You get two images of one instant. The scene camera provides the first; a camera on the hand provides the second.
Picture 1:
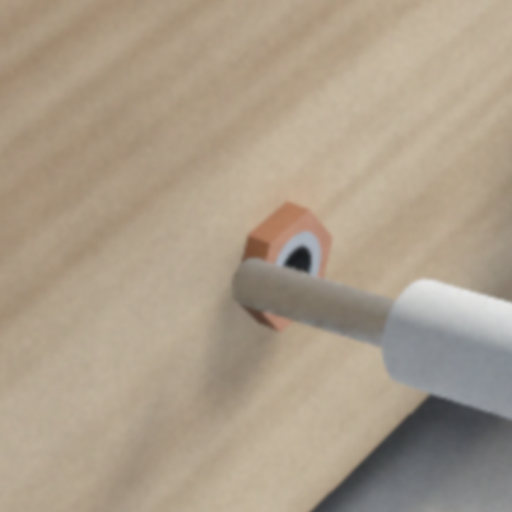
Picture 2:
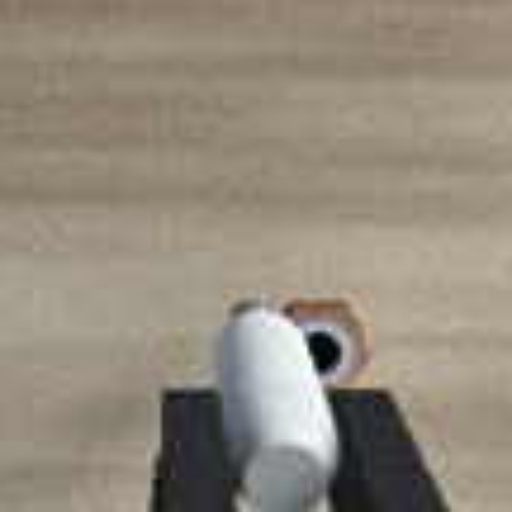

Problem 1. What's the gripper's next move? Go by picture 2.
Tilt the gripped workpiece's rear end 7° away from the camera, pivoting on its tip. Move the gripped workpiece 5.6 mm right and 5.8 mm away from the camera. Then push it straight in.
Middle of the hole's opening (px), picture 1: (295, 271)
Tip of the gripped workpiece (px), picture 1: (243, 280)
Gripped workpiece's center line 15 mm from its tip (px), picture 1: (385, 323)
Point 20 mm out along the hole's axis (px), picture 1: (492, 346)
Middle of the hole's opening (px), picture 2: (319, 353)
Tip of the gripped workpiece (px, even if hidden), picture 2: (250, 317)
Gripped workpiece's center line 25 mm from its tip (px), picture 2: (263, 376)
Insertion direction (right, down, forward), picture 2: [0.00, -0.29, 0.96]
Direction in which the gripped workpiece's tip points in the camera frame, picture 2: [0.03, -0.17, 0.98]
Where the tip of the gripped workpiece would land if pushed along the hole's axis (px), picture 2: (250, 316)
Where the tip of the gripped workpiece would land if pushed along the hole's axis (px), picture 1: (240, 278)
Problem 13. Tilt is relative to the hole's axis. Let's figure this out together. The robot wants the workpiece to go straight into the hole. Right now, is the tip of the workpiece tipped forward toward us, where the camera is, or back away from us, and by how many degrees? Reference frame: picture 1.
Back away from us, 6 degrees.
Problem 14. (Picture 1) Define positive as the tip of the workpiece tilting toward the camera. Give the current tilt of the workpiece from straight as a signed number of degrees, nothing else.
-6
